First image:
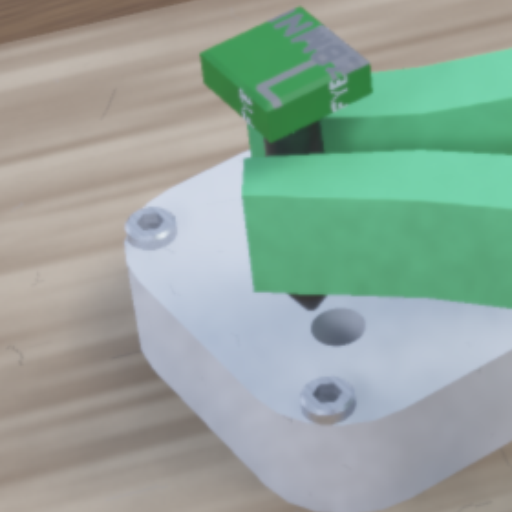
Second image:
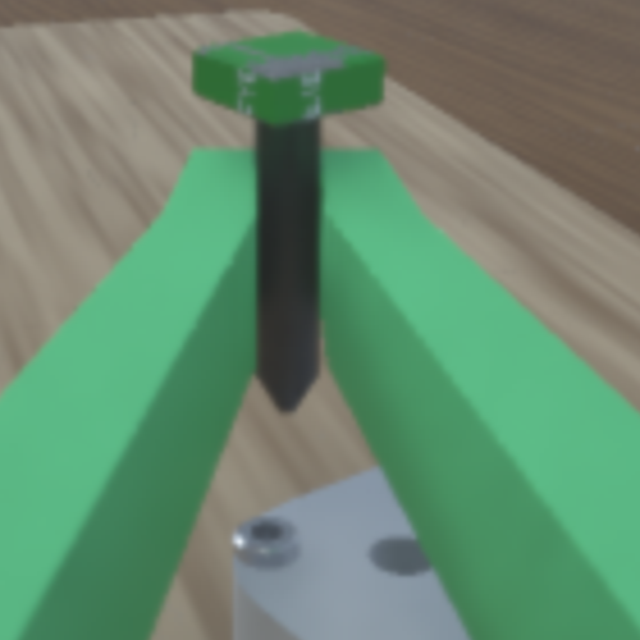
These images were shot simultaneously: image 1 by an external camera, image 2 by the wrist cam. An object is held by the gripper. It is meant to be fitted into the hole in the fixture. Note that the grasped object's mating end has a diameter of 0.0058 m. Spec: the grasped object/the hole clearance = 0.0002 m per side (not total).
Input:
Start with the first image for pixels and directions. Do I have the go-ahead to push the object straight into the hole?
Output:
Not yet. Shift the object 2.6 mm right and 10.2 mm to the far side. Then guide it straight in.
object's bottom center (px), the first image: [311, 305]
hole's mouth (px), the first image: [338, 327]
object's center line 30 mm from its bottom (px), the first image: [286, 77]
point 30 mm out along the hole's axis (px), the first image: [317, 113]
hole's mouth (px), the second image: [403, 555]
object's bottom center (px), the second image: [286, 409]
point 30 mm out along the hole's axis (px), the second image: [407, 231]
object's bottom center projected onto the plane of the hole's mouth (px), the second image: [286, 545]
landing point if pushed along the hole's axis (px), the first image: [320, 393]
